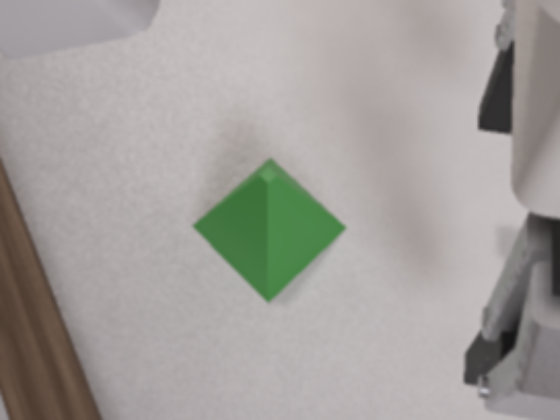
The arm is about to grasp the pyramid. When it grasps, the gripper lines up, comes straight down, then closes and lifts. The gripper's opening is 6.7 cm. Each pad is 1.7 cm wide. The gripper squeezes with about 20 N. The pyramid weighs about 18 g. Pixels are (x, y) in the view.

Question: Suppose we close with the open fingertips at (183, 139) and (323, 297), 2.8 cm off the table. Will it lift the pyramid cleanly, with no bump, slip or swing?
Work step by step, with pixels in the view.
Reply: Way in: clear.
The fingers overlap it by 1.2 cm from their tips.
Width at the pads: 1.3 cm
Once gripped, the pads press on it about 25° from head-on.
Weight: about 18 g
Center of mass: (269, 213), 0.4 cm horizontally from the middle of where it's gripped
The pads can hold that.
Answer: Yes
